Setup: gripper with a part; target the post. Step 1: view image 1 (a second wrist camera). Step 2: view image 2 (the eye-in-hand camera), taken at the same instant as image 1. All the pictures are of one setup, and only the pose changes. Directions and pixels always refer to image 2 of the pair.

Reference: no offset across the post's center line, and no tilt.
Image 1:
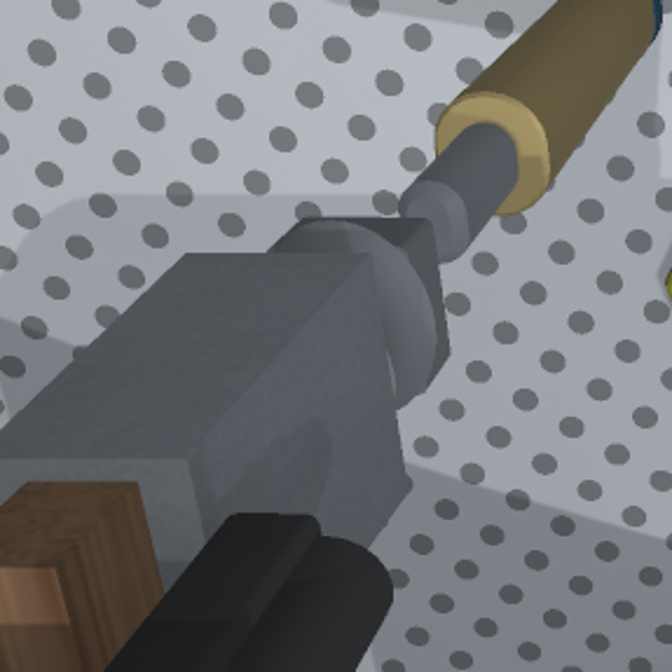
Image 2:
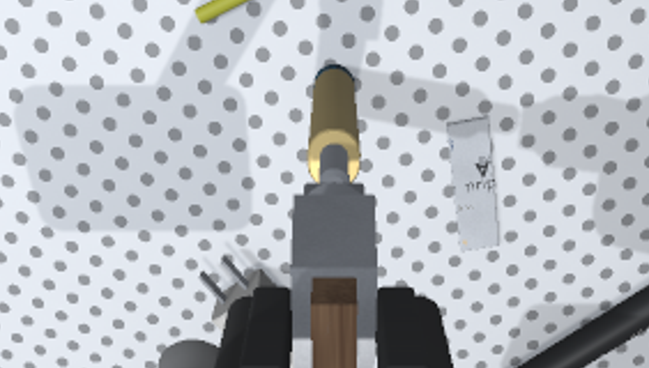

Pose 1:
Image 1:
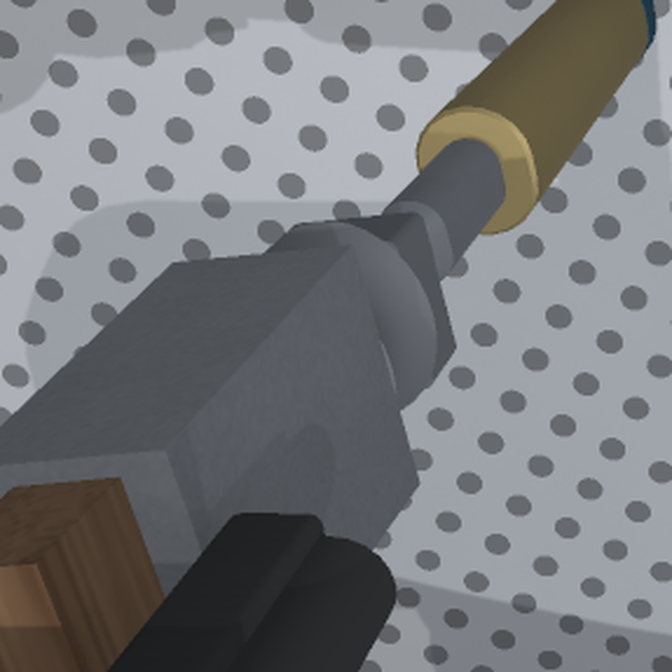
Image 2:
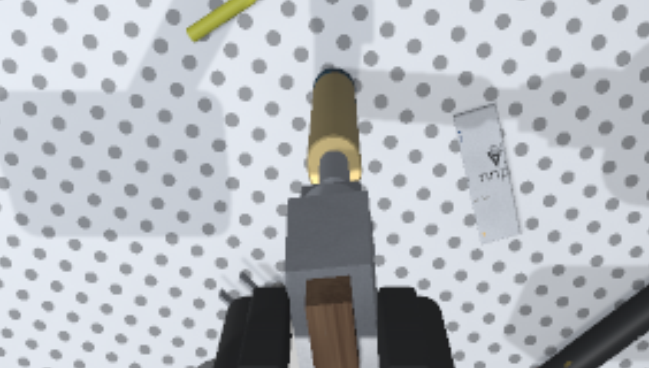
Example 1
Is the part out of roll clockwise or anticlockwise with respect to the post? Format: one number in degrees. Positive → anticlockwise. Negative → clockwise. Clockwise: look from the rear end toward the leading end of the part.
0
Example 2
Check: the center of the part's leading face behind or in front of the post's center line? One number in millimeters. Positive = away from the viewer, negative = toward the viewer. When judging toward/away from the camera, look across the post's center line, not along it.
0.0
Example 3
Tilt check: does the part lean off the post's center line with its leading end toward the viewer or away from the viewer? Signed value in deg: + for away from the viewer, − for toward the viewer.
0
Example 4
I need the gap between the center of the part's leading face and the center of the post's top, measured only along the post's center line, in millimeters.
10.8 mm

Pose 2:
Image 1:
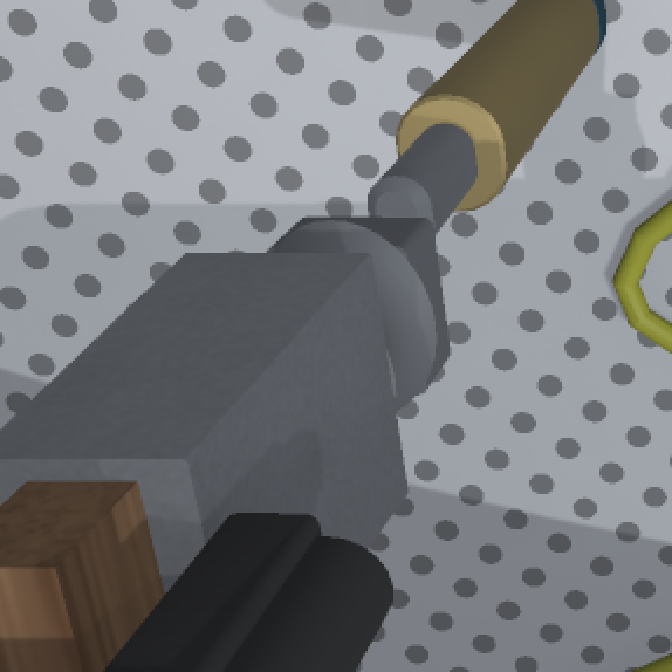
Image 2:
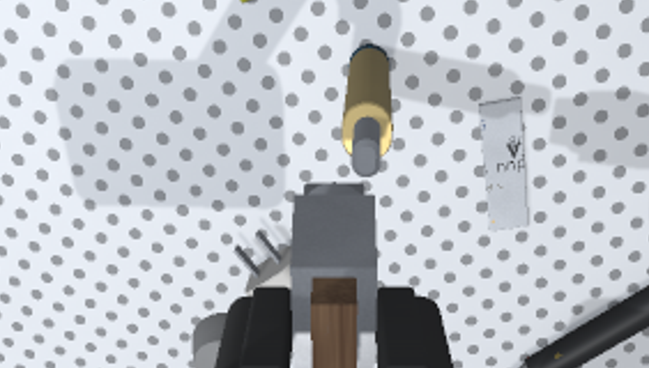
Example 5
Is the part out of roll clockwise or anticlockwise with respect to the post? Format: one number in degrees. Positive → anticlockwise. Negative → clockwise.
0
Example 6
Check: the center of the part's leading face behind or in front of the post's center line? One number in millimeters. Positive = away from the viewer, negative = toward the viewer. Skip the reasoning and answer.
+4.4
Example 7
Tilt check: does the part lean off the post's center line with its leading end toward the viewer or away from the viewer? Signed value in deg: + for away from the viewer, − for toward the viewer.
+1
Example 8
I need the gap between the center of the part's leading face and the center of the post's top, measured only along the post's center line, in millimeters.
30.1 mm

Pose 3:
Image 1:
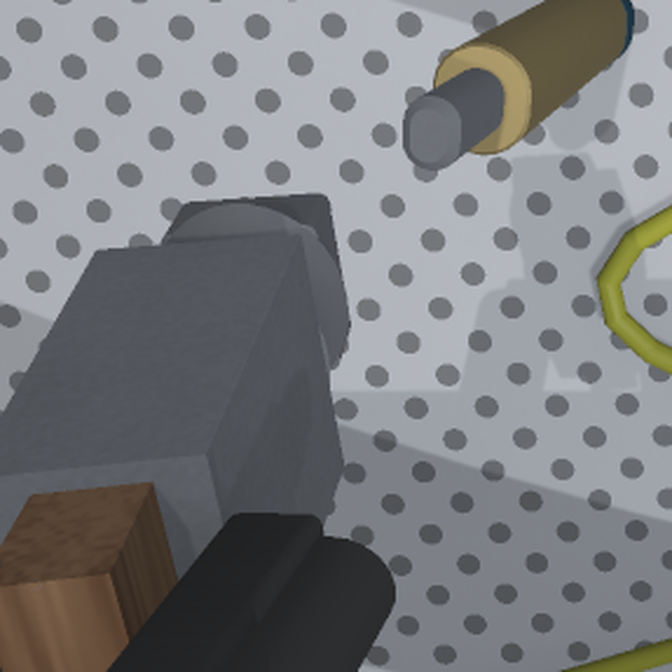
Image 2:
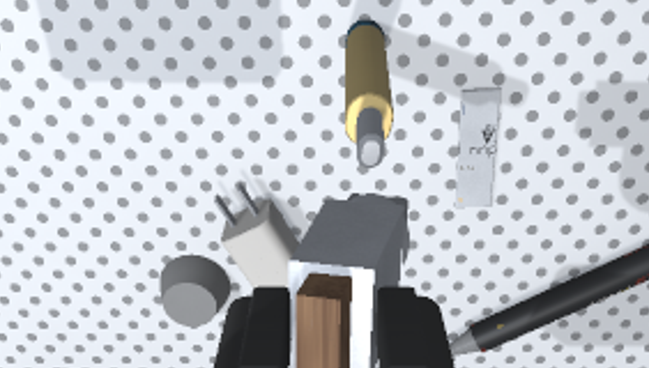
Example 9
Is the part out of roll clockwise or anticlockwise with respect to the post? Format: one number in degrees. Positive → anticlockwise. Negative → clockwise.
+8
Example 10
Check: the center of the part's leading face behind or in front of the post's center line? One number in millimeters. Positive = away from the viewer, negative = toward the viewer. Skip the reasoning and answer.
-2.8
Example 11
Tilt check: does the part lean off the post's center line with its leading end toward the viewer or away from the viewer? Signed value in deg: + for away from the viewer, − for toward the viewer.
+11
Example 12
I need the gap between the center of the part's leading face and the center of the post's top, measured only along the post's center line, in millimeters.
51.3 mm

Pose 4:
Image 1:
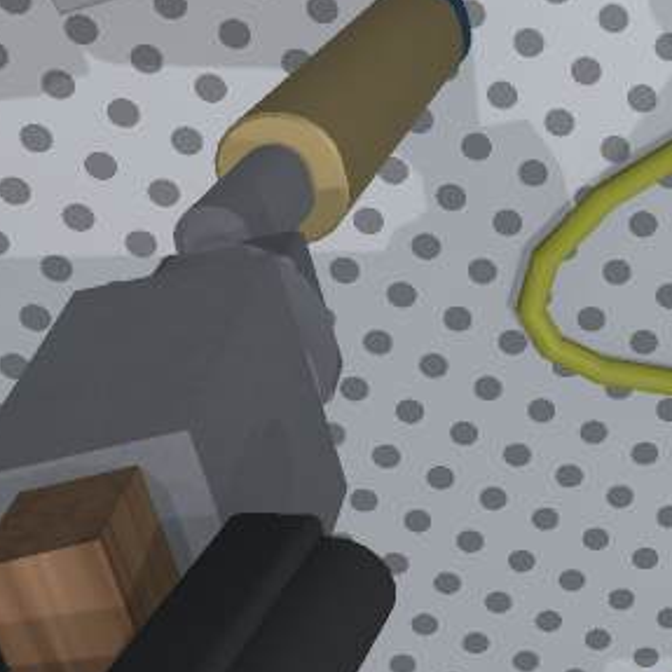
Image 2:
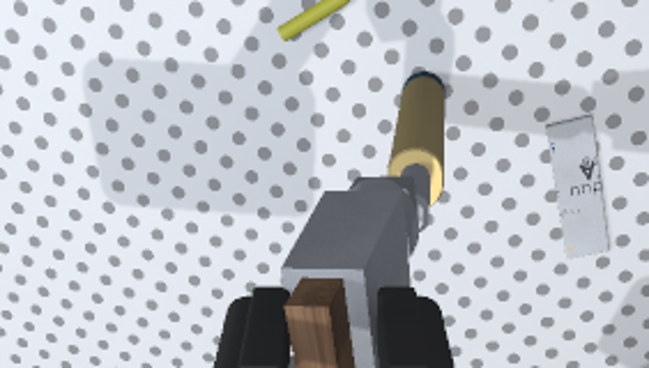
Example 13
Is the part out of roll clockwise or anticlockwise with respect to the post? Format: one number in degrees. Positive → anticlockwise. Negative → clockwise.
+1
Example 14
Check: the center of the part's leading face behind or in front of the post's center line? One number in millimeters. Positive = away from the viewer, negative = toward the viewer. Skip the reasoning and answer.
-4.0
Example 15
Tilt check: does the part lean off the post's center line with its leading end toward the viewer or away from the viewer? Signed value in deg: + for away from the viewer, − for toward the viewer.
-2
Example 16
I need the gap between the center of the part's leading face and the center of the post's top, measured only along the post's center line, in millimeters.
6.5 mm
